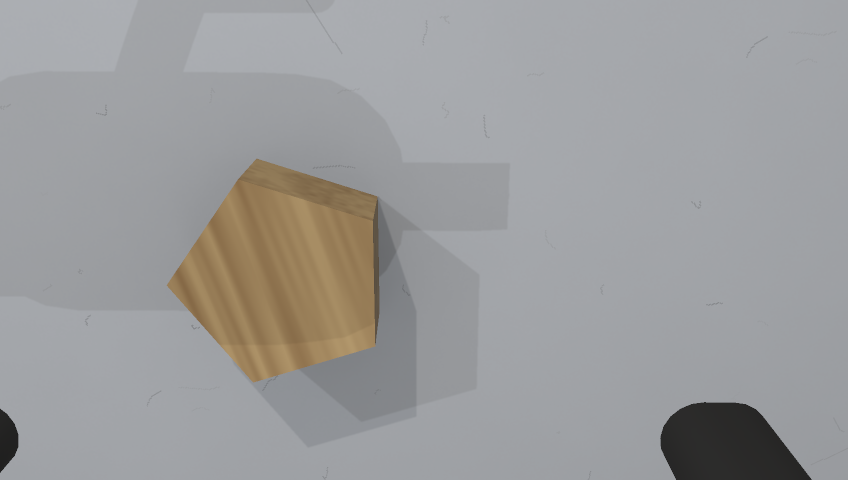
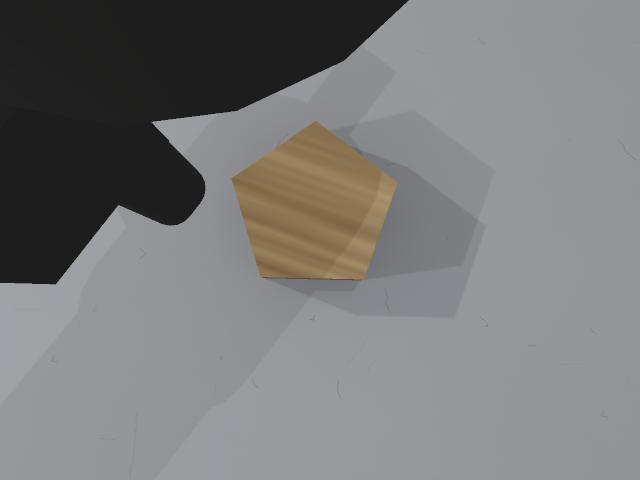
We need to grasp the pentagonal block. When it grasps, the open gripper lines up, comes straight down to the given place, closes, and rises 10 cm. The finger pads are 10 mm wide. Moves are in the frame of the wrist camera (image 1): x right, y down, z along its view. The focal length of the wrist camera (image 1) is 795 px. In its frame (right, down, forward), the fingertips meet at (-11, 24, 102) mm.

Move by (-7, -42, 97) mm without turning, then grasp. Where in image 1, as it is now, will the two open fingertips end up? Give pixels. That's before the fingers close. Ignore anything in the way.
(190, 168) and (515, 169)

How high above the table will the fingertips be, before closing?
12 mm

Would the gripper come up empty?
Yes
